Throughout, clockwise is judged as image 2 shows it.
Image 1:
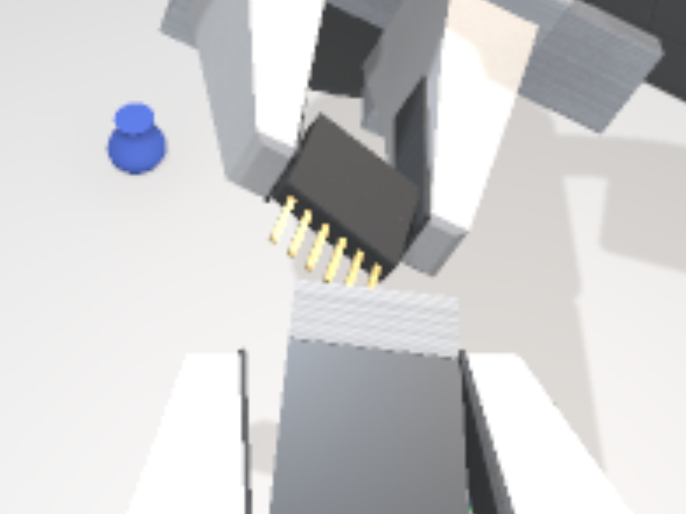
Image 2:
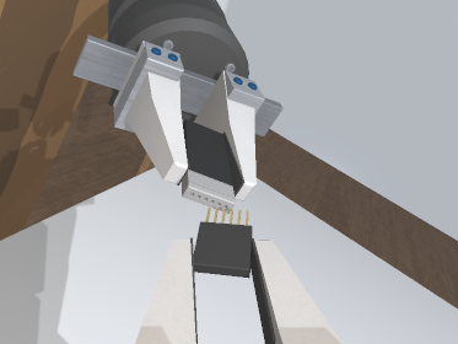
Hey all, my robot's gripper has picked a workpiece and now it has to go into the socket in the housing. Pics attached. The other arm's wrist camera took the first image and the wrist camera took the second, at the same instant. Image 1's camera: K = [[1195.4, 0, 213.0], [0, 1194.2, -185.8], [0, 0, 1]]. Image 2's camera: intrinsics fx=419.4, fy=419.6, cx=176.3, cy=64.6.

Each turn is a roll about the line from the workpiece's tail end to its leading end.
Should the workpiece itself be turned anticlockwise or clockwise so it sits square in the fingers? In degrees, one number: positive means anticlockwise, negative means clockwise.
-6

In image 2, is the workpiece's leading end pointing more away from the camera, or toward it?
away

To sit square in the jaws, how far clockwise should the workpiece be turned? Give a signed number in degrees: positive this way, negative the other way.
+6
